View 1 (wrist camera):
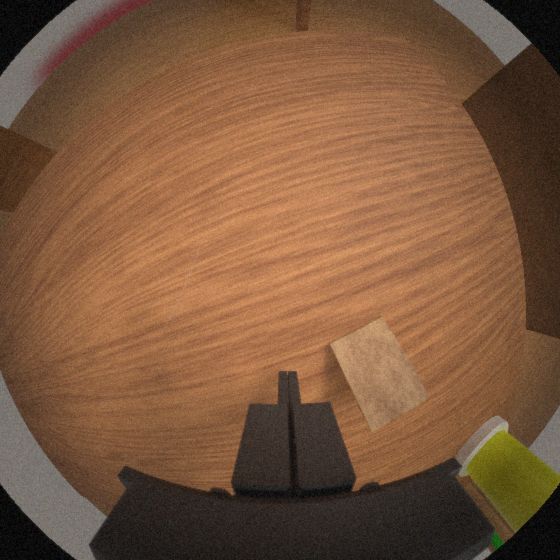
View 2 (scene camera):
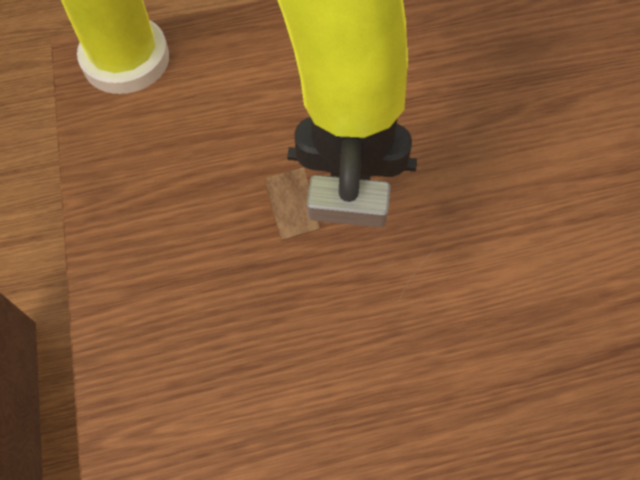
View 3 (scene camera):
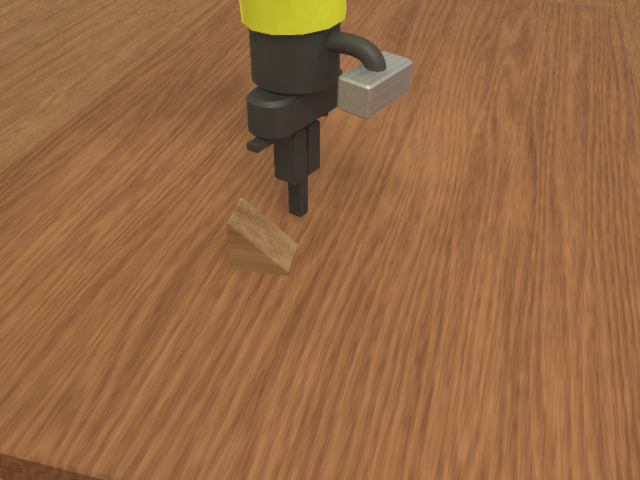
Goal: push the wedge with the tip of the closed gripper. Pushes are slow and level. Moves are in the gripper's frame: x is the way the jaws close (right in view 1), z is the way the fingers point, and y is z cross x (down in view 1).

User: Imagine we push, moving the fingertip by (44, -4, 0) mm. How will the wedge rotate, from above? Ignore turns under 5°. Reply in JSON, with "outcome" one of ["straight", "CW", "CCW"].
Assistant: {"outcome": "CW"}
